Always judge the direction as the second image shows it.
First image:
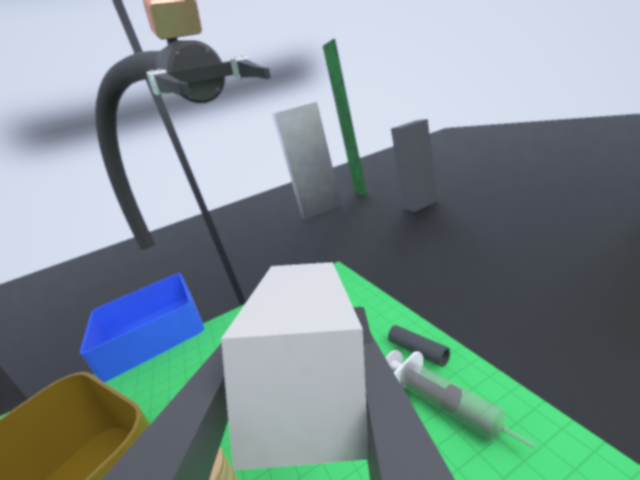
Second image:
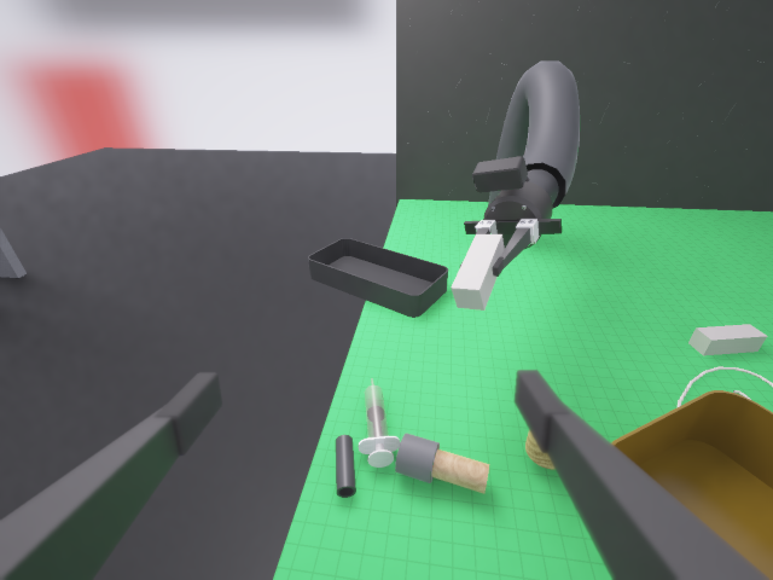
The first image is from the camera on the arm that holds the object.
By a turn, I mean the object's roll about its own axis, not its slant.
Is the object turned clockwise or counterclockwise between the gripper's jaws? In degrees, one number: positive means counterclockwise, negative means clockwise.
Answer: -2
